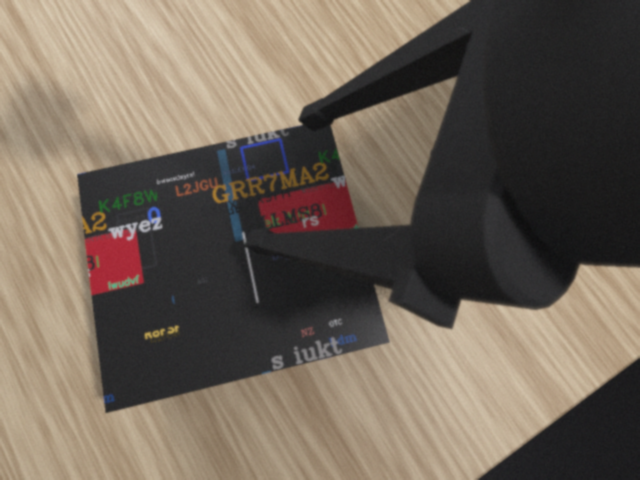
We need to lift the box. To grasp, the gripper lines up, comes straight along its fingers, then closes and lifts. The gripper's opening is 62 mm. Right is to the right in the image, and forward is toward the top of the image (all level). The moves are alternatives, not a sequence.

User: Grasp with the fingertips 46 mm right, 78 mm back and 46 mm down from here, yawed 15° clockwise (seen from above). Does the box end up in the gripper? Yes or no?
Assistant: No

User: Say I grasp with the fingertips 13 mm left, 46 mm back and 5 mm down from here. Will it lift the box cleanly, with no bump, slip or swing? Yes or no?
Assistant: No
